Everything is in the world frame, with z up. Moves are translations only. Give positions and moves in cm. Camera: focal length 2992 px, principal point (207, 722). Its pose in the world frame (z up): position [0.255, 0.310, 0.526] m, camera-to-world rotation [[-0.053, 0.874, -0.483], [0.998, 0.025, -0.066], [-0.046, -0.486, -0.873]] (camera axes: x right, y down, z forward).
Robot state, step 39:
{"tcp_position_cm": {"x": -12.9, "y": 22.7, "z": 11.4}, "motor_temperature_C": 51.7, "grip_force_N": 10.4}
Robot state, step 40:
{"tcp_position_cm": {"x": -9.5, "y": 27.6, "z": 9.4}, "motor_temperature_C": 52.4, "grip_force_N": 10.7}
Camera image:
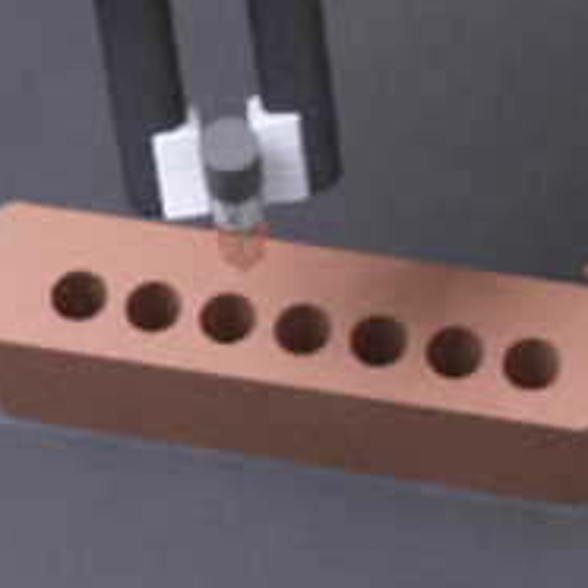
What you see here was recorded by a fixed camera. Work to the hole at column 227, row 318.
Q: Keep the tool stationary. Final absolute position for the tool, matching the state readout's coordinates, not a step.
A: {"x": -9.5, "y": 27.6, "z": 9.4}
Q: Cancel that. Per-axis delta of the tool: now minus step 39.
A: {"x": 3.4, "y": 4.9, "z": -2.0}
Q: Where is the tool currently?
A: {"x": -9.5, "y": 27.6, "z": 9.4}
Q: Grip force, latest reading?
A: 10.7 N
